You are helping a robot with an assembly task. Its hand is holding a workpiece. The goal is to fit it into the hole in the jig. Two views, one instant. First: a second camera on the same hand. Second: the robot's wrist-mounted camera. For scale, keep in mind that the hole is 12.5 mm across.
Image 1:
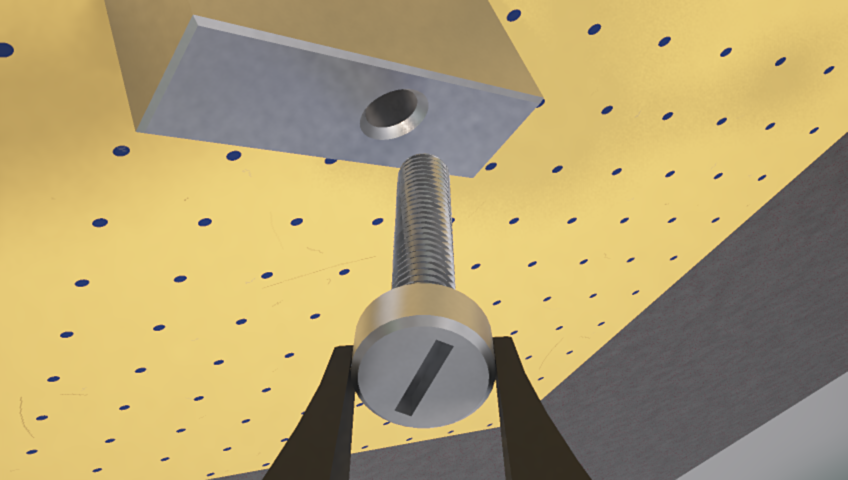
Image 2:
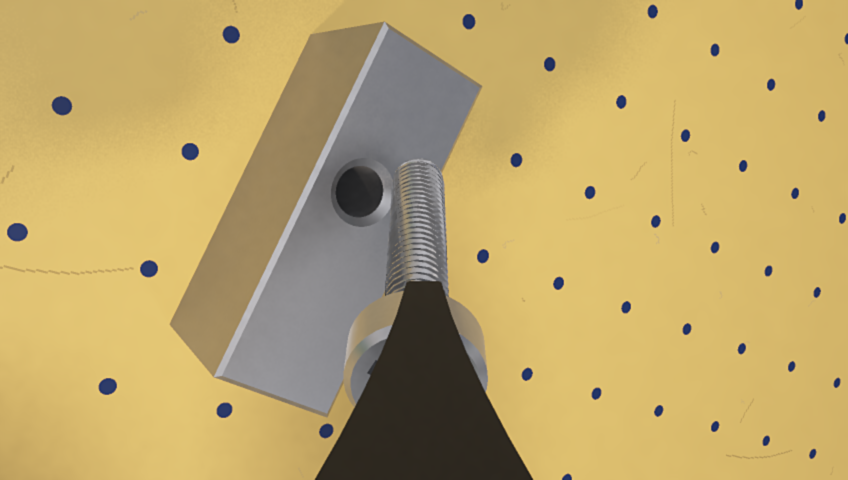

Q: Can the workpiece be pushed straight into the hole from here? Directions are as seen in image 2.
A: Not yet. Tilt the workpiece's back end 27 degrees toward the top of the picture and 22 degrees away from the viewer, pivoting on its leading end. Move the workpiece 5.6 mm toward the bottom of the picture and 7.4 mm toward the viewer. Then slide it straight in.
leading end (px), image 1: (423, 175)
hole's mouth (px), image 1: (394, 115)
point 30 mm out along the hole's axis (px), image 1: (441, 220)
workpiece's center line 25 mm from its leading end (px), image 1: (423, 229)
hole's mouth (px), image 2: (363, 192)
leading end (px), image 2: (418, 180)
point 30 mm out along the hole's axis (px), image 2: (421, 207)
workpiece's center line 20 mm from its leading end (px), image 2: (417, 223)
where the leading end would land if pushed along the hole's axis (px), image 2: (395, 176)
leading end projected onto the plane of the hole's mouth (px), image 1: (406, 136)

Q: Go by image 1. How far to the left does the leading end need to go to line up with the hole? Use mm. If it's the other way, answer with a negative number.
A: 0.4
